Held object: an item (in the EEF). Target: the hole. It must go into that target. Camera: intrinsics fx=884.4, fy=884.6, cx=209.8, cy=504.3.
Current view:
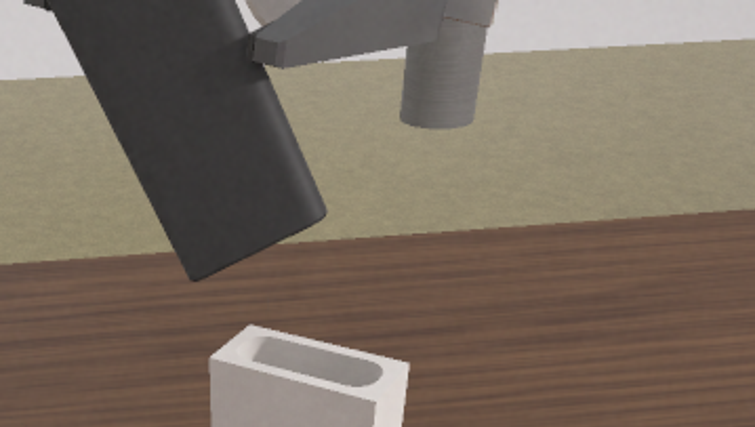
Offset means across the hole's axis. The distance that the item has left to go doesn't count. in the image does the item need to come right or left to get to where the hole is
right
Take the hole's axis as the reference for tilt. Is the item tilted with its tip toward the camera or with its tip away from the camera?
It's tilted 13° with its tip toward the camera.
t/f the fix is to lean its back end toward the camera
true
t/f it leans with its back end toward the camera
false
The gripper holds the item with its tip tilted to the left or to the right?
The tip is tilted to the right.
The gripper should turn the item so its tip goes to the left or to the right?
So the tip goes to the left.
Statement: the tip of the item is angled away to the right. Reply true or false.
true
